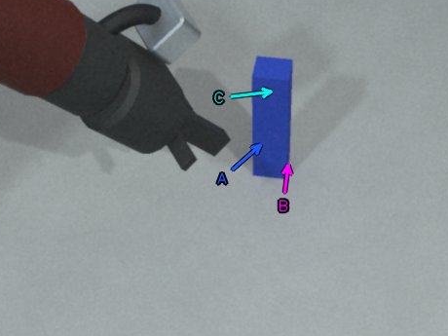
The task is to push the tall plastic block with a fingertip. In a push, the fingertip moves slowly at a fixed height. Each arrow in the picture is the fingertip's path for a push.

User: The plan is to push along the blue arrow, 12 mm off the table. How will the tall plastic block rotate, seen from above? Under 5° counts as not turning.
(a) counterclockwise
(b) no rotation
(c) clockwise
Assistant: c
